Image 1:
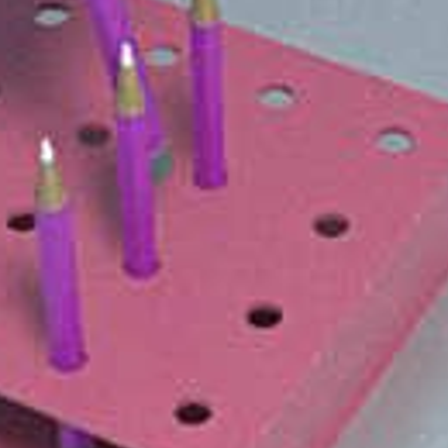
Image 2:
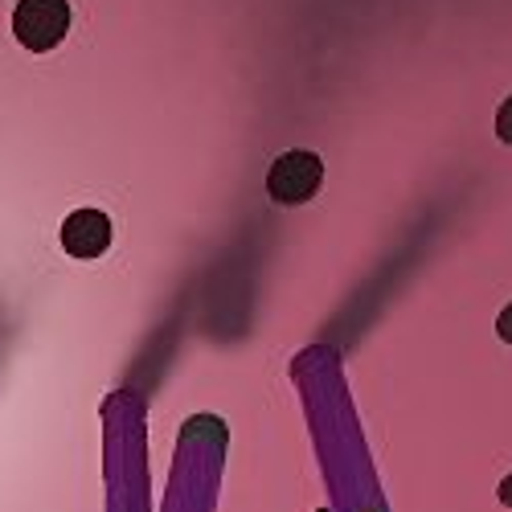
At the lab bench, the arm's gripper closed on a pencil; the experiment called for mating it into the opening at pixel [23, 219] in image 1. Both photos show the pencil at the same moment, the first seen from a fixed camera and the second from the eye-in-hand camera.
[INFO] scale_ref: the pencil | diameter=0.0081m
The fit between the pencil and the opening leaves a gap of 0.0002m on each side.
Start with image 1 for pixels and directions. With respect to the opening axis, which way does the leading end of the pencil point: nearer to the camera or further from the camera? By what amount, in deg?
Further, 3°
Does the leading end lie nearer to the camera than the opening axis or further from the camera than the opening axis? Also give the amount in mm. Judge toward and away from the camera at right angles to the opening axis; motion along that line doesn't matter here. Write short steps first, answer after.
Image 1: leading end at (158, 173), opening at (23, 219)
Image 2: leading end at (204, 433), opening at (86, 234)
Let g be the gap along the axis, d the offset away from image 1's camera, and s the offset to the right in image 1
s ≈ 31.9 mm
In image 1 it looks 6.8 mm out along the axis: 0.7 g + 0.71 d - 0.03 s = 6.8
In image 2 it looks 31.3 mm out along the axis: 0.36 g - 0.67 d + 0.65 s = 31.3
Solving: g = 17.5 mm, d = -6.4 mm
=> Nearer, 6.4 mm
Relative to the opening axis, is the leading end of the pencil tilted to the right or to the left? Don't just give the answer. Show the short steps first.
Leading end at (158, 173)
50 mm back along its center line: (108, 17)
If it were straight, that would be at (148, 2)
The difference has a component of 40.9 px to the left
At about 4.74 px/mm, that's 40.9 / 4.74 = 8.6 mm
Its back end leans asin(8.6 / 50) = 10° that way, so its leading end points to the right
=> Right
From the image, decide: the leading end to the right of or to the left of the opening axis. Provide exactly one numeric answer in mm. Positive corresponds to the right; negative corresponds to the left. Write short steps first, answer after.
Leading end at (158, 173), opening at (23, 219)
Gap along the axis ≈ 17.5 mm
Pushed straight in, it lands at (161, 227)
Its miss has a component of 137.3 px to the right
Scale that way ≈ 4.3 px/mm
Offset = 137.3 / 4.3 = 31.9 mm
=> 31.9
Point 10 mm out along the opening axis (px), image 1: (19, 188)
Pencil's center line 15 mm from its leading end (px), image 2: (195, 475)
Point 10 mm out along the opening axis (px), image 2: (86, 258)
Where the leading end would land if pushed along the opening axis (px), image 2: (196, 382)
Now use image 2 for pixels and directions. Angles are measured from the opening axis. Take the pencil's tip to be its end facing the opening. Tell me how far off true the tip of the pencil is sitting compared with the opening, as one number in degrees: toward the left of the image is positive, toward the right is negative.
-9°
